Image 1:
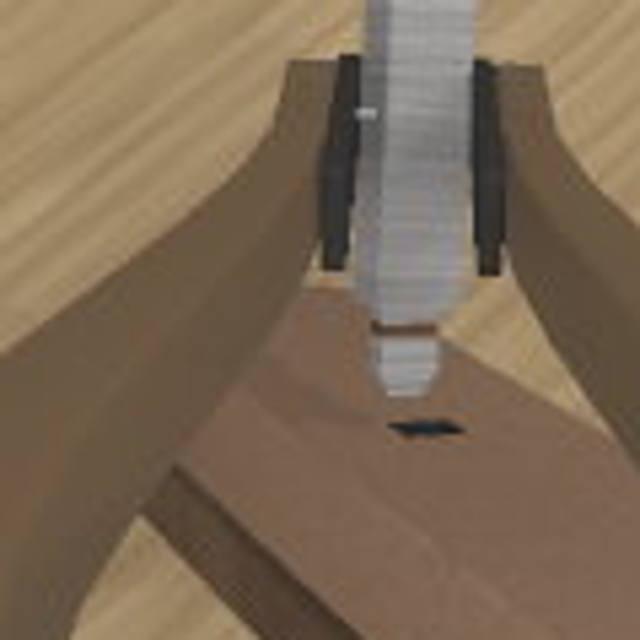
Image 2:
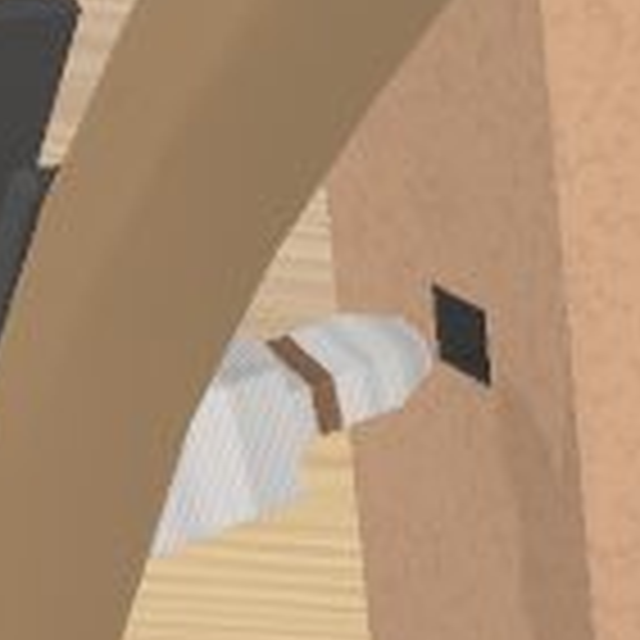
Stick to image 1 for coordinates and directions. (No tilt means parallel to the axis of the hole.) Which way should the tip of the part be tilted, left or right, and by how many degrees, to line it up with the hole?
Left, 5 degrees

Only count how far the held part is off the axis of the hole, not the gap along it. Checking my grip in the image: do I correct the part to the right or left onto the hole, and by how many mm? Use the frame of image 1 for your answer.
Right, 2 mm

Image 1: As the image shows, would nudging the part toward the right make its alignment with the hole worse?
No

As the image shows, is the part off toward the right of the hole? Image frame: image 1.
No

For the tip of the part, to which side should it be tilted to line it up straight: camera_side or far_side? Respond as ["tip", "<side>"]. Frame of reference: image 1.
["tip", "far_side"]

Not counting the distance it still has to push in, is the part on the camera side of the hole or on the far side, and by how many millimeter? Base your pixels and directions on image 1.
On the camera side, 3 mm.

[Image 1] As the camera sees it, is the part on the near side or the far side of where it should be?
the near side
